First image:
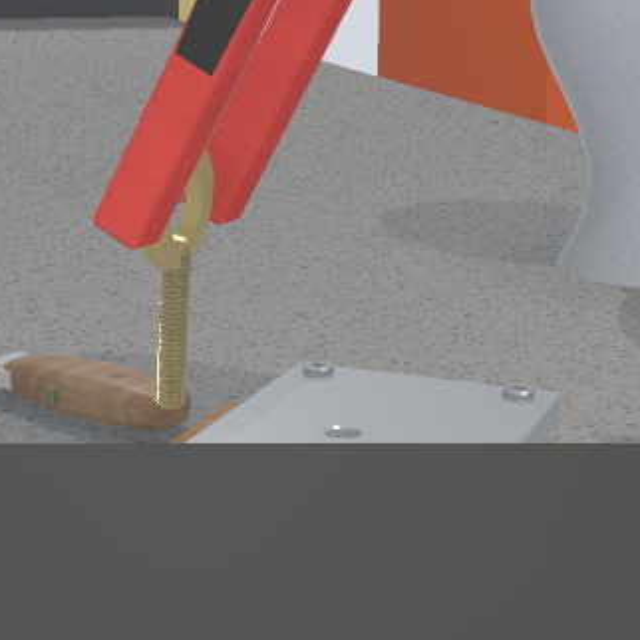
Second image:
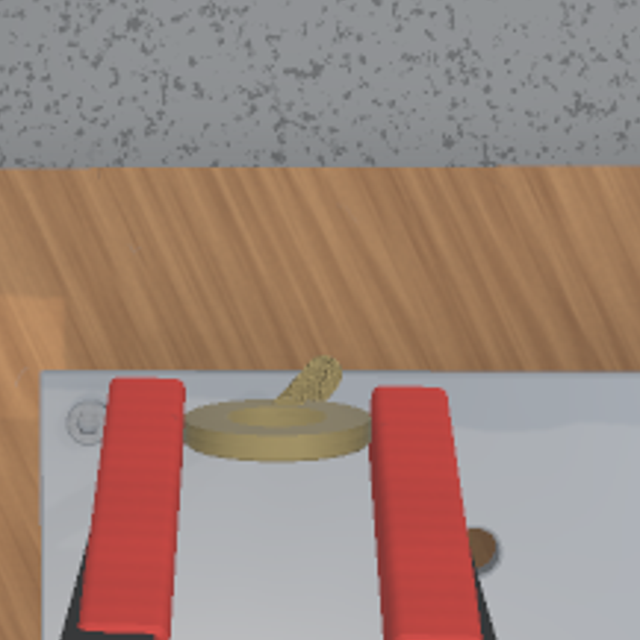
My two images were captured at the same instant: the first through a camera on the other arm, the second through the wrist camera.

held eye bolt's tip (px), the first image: [170, 403]
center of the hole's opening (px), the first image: [342, 432]
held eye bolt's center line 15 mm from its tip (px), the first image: [174, 304]
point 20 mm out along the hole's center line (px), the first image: [344, 297]
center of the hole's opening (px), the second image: [475, 552]
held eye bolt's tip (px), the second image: [324, 373]
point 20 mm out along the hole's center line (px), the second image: [490, 580]
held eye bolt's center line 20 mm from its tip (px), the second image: [293, 410]
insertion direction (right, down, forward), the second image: [0.06, -0.04, 1.00]
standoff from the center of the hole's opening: 6.7 mm
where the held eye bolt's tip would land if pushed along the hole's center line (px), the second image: [324, 370]
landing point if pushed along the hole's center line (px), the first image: [171, 448]
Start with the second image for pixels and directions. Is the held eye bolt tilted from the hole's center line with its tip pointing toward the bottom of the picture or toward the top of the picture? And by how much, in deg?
7° up
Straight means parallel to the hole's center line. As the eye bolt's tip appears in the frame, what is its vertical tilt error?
Tip tilted up
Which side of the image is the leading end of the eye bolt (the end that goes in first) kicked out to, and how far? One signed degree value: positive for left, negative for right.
-8°
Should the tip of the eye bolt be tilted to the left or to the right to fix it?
The tip should be tilted to the left.
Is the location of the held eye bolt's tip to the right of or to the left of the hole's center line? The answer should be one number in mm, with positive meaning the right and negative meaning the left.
-16.2
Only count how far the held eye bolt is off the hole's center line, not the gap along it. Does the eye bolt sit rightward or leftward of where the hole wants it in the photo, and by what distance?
Leftward, 16.2 mm
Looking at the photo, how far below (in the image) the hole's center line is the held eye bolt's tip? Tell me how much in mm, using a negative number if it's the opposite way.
-19.6
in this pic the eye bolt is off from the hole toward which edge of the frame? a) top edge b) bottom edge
a
